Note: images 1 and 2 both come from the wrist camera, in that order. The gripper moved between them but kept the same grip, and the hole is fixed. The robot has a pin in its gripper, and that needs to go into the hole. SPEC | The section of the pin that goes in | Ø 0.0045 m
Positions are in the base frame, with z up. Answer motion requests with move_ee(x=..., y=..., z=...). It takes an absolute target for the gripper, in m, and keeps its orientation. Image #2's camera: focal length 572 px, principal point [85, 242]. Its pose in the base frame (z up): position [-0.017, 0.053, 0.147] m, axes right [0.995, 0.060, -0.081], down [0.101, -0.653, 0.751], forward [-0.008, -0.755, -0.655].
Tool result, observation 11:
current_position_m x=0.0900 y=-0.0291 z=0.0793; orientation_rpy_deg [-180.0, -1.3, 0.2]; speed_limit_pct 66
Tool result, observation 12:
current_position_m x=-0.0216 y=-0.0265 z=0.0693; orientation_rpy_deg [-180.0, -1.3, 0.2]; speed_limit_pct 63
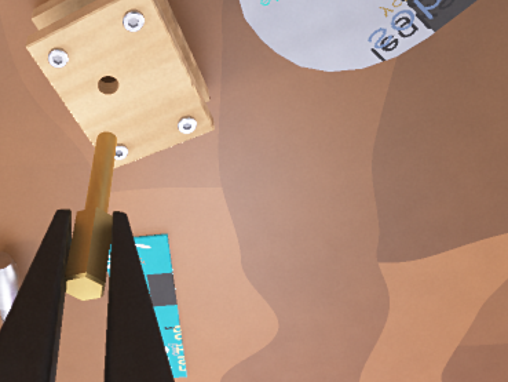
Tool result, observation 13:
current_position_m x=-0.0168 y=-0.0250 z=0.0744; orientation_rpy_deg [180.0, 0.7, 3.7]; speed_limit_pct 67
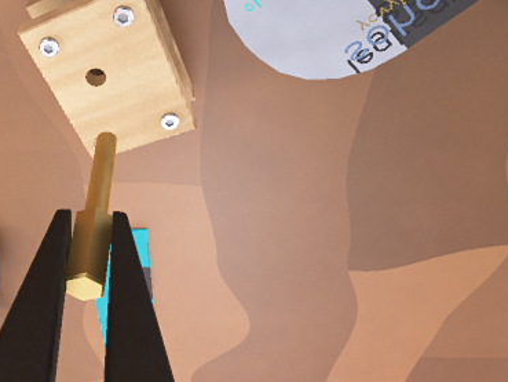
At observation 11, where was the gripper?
x=0.0900 y=-0.0291 z=0.0793
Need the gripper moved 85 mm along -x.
move_ee(x=-0.1018, y=-0.0250, z=0.0744)
